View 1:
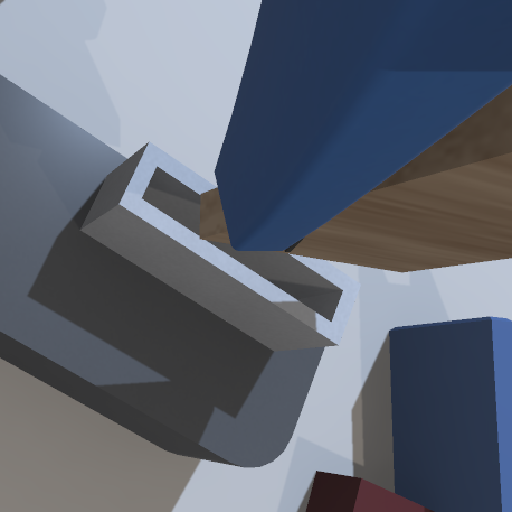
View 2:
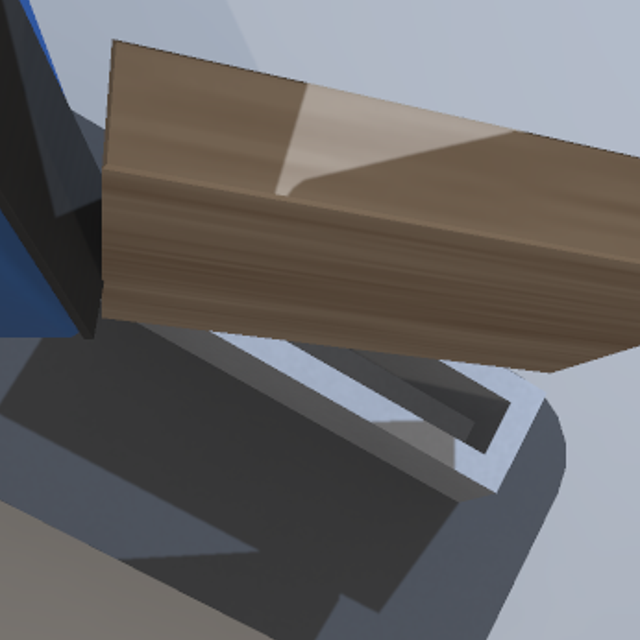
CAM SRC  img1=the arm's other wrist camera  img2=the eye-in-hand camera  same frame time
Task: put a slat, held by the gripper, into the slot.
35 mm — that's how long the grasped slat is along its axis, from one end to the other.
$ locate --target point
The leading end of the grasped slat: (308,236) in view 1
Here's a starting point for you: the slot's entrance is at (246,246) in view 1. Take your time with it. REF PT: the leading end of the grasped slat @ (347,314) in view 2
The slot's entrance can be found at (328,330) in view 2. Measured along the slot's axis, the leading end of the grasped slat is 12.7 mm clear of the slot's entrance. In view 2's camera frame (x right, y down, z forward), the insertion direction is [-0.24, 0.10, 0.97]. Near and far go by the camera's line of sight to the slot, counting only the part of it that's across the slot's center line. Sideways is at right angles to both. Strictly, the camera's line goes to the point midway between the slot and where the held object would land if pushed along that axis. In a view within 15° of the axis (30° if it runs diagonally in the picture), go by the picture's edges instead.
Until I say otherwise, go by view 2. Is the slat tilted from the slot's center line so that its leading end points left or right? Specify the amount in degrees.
Left, 7.2 degrees
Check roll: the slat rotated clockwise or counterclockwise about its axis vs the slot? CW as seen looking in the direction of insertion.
Counterclockwise
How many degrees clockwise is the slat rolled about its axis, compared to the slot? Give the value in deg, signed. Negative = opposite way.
-25.4
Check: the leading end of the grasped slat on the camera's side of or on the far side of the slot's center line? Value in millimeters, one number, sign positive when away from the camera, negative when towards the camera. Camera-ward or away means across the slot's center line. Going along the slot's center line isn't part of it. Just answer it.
-2
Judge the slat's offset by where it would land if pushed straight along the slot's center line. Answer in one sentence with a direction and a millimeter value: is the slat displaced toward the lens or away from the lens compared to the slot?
It is displaced 2 mm toward the lens.
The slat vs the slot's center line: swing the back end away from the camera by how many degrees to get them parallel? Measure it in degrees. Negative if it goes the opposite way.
0.2
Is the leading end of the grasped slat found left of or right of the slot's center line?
Right
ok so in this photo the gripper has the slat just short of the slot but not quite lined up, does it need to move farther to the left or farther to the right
farther to the left
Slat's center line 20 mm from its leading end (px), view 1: (466,201)
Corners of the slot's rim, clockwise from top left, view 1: (156,166), (343,290), (331,322), (141,198)
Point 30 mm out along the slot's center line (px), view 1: (425,183)
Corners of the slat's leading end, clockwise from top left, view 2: (107,243), (552,311), (549,373), (101,318)
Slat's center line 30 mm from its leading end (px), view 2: (474,212)
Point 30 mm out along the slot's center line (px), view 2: (380,226)
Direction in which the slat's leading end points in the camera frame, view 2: [-0.35, 0.04, 0.94]
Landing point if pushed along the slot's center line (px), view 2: (329,347)
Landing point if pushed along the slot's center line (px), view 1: (248,256)
